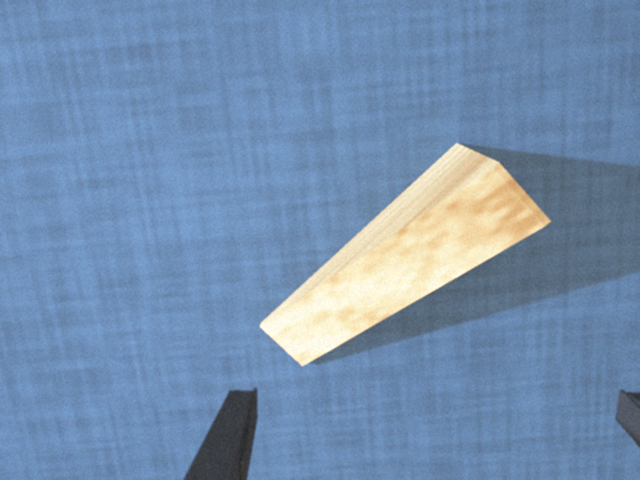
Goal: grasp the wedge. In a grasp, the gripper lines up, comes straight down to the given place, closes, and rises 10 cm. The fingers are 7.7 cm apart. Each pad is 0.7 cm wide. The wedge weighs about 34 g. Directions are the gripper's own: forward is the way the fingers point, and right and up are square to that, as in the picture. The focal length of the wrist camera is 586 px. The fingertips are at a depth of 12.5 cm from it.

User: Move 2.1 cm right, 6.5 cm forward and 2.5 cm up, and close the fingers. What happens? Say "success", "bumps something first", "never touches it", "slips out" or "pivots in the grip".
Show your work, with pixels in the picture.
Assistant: Open fingertips: (345, 219) and (592, 221)
Their height above the table: 2.7 cm
Way in: clear.
The fingers overlap it by 2.1 cm from their tips.
Width at the pads: 3.9 cm
Once gripped, the pads press on it about 5° from head-on.
Weight: about 34 g
Center of mass: (412, 244), 1.8 cm horizontally from the middle of where it's gripped
The pads can hold that.
Answer: success
